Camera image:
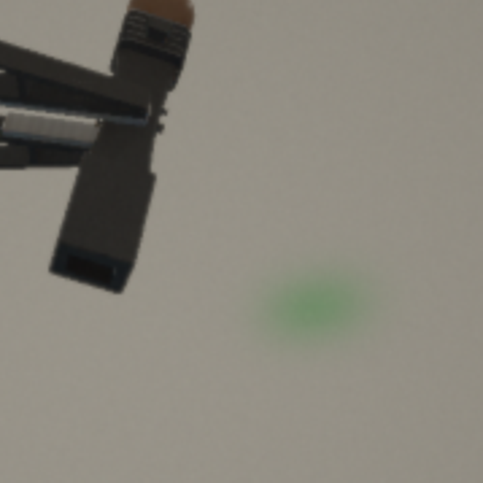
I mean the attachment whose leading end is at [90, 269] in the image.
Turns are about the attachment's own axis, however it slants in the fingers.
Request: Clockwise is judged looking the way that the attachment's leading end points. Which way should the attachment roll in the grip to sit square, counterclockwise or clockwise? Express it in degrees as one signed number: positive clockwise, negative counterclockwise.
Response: 14

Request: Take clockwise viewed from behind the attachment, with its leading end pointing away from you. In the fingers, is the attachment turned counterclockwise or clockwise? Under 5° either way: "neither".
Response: Counterclockwise
